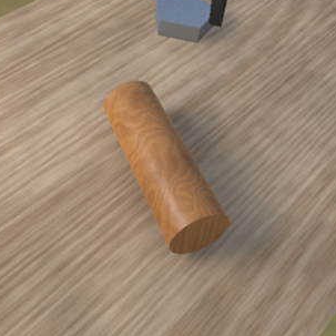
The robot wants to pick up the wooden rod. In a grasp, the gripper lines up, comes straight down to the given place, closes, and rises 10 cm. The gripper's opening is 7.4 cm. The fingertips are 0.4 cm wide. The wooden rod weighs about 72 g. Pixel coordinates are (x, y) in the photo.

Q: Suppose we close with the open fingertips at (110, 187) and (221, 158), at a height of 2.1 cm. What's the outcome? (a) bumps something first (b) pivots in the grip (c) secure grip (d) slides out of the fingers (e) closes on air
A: c
